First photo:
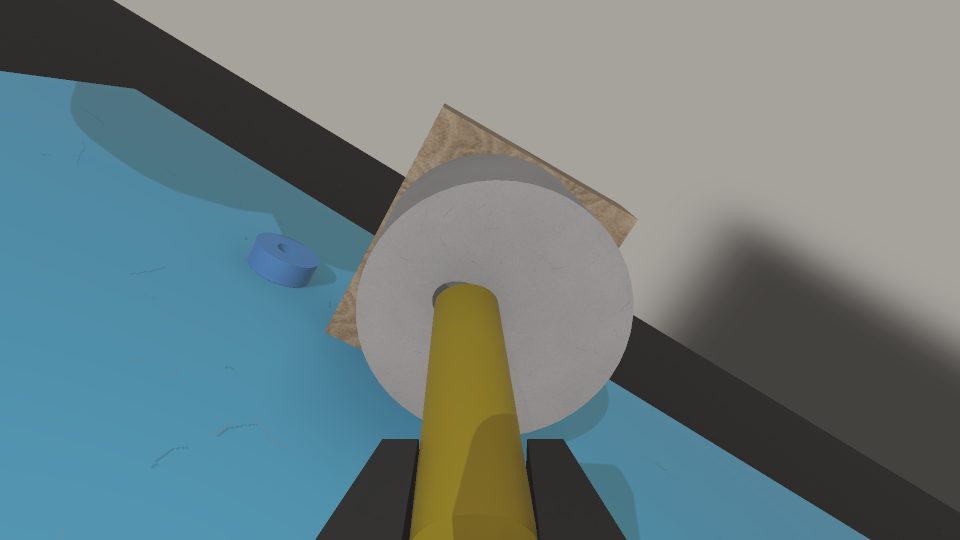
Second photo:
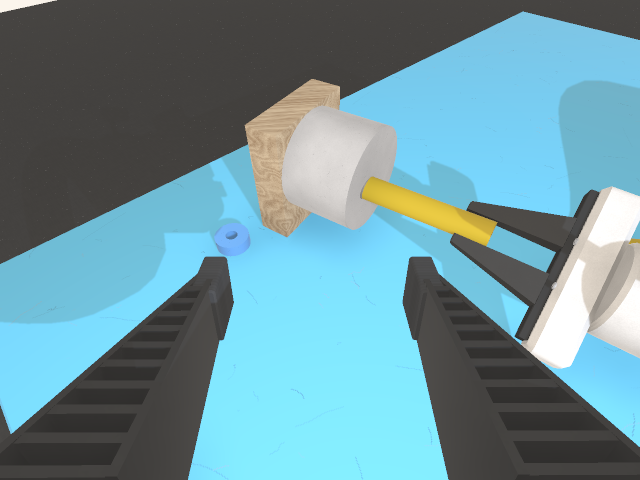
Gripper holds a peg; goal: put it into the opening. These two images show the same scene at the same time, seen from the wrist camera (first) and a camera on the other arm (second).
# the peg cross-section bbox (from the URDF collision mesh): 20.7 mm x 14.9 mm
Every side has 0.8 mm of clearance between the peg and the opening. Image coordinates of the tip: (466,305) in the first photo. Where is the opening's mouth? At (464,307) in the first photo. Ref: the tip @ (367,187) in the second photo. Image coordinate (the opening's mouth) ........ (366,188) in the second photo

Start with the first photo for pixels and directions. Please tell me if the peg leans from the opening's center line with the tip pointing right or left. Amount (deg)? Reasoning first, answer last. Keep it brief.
Tip at (466,305)
50 mm back along its center line: (468,383)
If it were straight, that would be at (468,383)
The difference has a component of 0.0 px right
At about 4.11 px/mm, that's 0.0 / 4.11 = 0.0 mm
Its rear end leans asin(0.0 / 50) = 0° that way
Answer: 0°
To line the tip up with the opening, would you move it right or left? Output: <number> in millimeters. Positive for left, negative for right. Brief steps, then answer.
Tip at (466,305), opening at (464,307)
Gap along the axis ≈ 1.1 mm
Pushed straight in, it lands at (466,304)
Its miss has a component of 1.9 px right
Scale that way ≈ 3.06 px/mm
Offset = 1.9 / 3.06 = 0.6 mm
Answer: 0.6
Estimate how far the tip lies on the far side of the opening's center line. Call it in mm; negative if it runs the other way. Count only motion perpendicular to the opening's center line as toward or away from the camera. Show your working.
The first photo: tip at (466,305), opening at (464,307)
The second photo: tip at (367,187), opening at (366,188)
Let g be the gap along the axis, d the offset away from the first photo's camera, and s the offset to the right in the first photo
s ≈ 0.6 mm
In the first photo it looks -0.5 mm out along the axis: 0.38 g + 0.92 d = -0.5
In the second photo it looks 0.7 mm out along the axis: 0.94 g + 0.32 d + 0.1 s = 0.7
Solving: g = 1.0 mm, d = -1.0 mm
Answer: -1.0
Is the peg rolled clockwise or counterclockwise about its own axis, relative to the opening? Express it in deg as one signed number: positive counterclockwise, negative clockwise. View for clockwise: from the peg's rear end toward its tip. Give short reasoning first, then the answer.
Across its tip, its midline runs from (434,305) to (497,305)
Matched to the opening, that would run from (438,291) to (493,319)
So it's rolled about 30° counterclockwise
Answer: 30
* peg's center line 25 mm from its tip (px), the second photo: (394,198)
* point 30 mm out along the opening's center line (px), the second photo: (399,200)
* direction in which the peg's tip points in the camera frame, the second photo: [-0.84, -0.39, 0.38]
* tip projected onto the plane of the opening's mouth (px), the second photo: (366,187)
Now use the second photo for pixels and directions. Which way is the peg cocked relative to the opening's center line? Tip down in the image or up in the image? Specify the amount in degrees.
0°
